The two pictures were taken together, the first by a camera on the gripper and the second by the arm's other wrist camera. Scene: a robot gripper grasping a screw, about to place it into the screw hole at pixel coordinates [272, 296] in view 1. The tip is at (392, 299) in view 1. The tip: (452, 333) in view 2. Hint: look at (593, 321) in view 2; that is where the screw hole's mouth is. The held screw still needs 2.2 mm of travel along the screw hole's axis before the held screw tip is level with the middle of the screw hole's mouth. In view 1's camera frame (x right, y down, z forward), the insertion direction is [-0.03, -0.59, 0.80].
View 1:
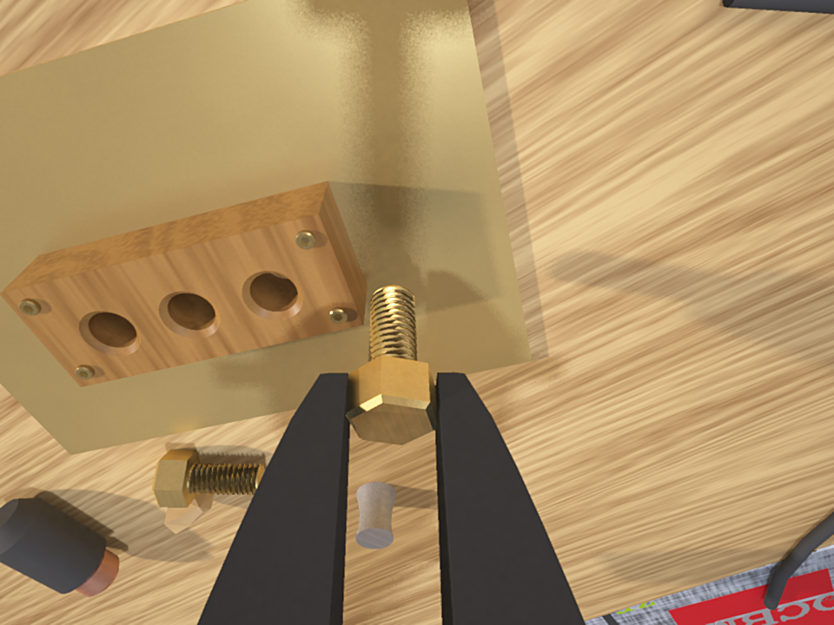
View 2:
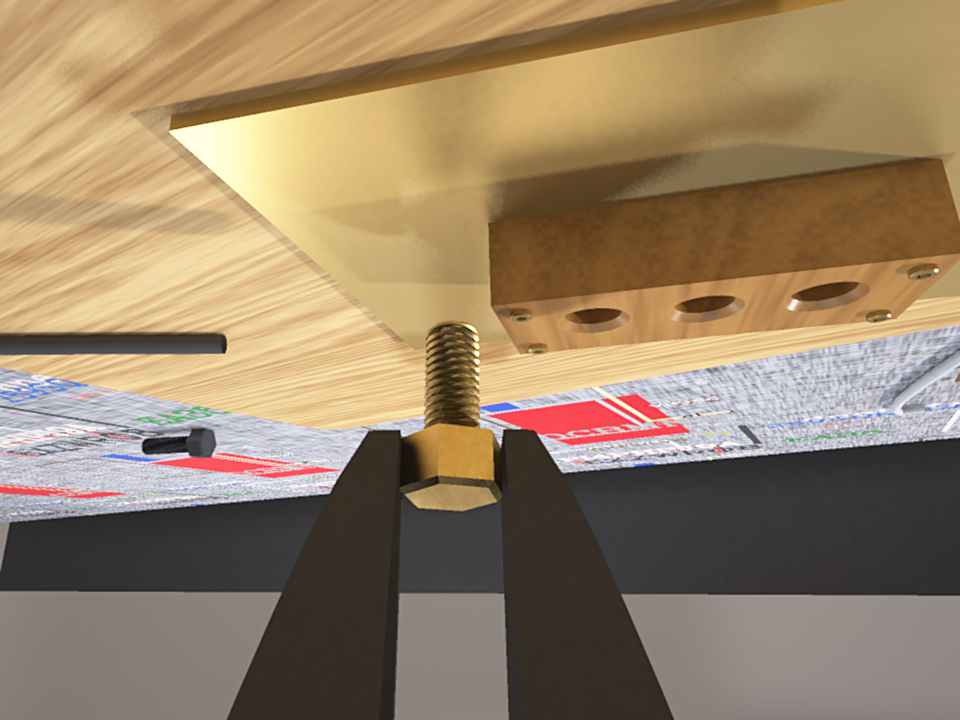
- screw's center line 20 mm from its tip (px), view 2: (452, 414)
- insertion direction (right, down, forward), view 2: [-0.02, -0.95, 0.30]
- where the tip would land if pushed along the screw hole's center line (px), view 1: (393, 294)

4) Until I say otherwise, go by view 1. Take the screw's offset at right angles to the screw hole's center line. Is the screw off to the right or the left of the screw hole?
It's off to the right.

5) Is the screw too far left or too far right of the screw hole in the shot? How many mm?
Right, 31.3 mm
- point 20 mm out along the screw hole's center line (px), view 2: (600, 407)
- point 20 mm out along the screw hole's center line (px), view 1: (257, 344)
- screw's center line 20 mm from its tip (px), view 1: (392, 360)
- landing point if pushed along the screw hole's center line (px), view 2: (452, 323)

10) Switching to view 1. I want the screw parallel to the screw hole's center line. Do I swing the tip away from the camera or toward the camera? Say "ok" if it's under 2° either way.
away

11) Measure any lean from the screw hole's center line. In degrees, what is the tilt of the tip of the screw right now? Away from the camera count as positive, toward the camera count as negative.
-11.2°
